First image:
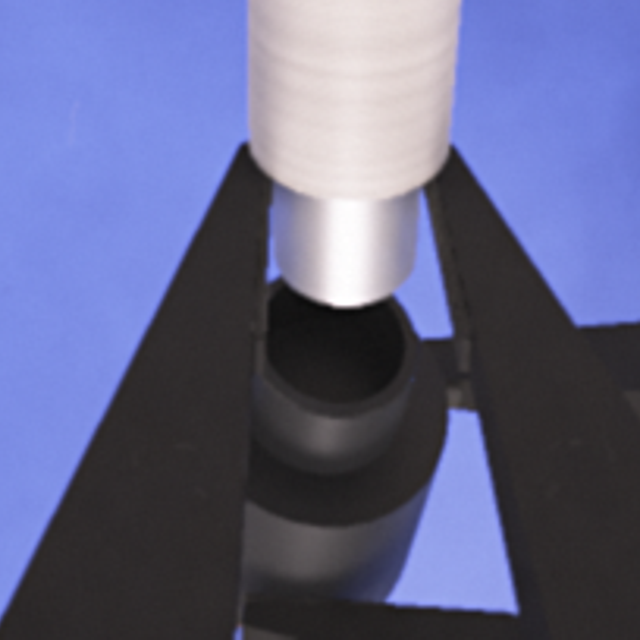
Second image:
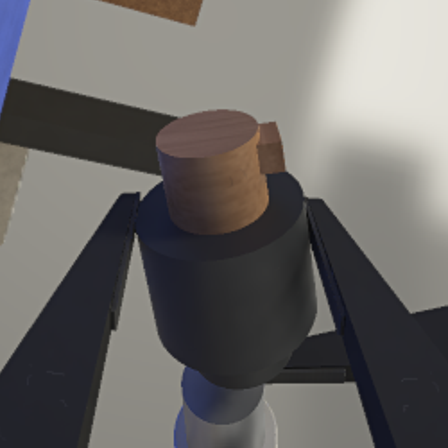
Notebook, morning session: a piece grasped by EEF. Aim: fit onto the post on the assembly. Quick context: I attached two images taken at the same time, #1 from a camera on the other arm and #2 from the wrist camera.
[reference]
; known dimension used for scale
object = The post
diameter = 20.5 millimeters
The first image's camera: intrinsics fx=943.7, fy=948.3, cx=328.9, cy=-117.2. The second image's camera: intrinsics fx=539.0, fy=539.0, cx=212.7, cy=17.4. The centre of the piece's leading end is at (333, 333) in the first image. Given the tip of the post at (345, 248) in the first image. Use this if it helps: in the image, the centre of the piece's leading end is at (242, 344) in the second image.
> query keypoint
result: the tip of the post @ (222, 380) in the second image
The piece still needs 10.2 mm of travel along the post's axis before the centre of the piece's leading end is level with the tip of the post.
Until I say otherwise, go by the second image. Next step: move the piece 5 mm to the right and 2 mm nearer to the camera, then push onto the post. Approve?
No. That move goes the wrong way. Tilt the piece's back end 6° to the right and 8° nearer to the camera, pivoting on its leading end. Shift the piece 5 mm to the left and 2 mm nearer to the camera. Then guide it straight on.
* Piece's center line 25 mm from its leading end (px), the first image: (307, 445)
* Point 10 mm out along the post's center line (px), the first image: (343, 303)
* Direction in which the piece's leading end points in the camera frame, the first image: [0.15, -0.89, -0.44]
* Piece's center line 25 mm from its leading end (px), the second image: (227, 256)
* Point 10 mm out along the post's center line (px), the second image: (220, 352)
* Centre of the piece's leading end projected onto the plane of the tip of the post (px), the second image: (243, 372)
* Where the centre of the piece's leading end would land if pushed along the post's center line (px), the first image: (334, 276)
